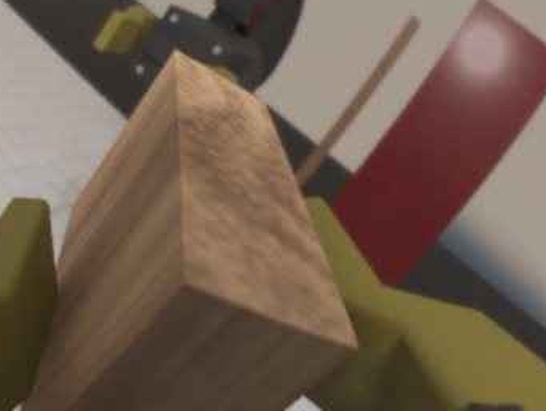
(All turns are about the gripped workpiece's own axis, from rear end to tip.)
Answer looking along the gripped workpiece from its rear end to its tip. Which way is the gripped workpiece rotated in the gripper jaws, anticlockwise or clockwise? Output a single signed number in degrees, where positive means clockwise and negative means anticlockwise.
+32
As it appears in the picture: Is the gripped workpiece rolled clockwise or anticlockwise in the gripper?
Clockwise
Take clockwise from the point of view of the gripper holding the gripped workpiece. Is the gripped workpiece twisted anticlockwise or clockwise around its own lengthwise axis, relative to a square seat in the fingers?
Clockwise
